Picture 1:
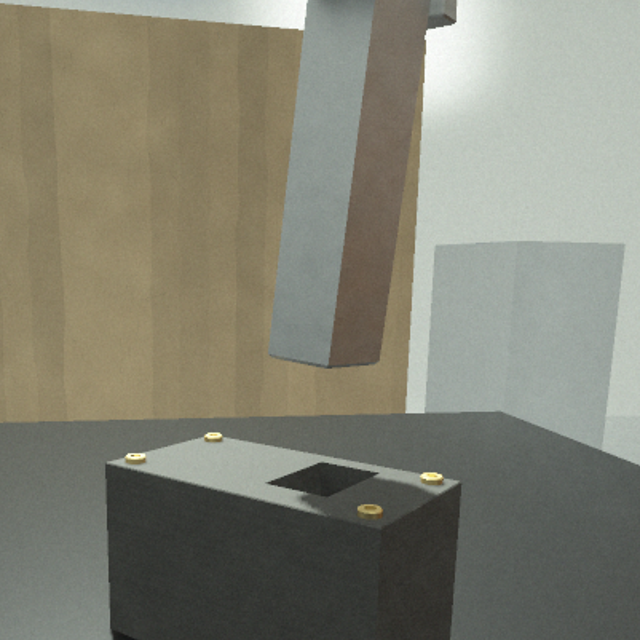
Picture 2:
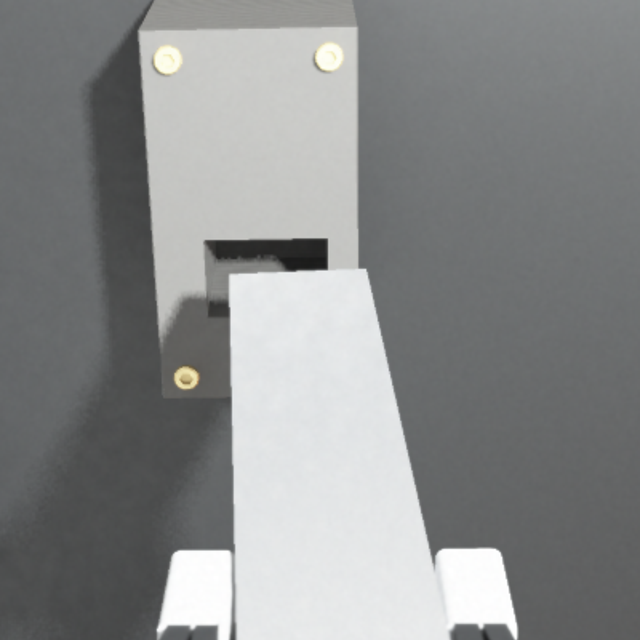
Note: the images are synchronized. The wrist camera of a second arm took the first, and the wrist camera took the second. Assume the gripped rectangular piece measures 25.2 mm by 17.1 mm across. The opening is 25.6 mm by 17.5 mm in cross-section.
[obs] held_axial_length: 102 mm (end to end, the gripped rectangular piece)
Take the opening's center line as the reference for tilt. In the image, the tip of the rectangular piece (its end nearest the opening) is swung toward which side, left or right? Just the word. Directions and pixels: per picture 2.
left
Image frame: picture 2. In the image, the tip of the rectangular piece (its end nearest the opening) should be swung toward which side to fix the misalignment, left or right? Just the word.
right
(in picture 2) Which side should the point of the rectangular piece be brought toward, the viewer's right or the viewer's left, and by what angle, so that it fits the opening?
The viewer's right, 3.4°
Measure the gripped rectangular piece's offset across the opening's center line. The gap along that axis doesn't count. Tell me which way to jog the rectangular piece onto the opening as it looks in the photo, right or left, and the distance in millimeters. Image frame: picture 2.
Left, 6.4 millimeters
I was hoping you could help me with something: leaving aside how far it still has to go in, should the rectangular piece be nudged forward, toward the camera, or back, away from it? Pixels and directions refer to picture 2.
back
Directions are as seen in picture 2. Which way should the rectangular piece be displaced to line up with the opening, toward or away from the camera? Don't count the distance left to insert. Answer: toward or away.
away
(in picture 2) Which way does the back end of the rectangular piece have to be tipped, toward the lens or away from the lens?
Toward the lens
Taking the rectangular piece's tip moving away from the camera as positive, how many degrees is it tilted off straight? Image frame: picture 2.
-4.2°
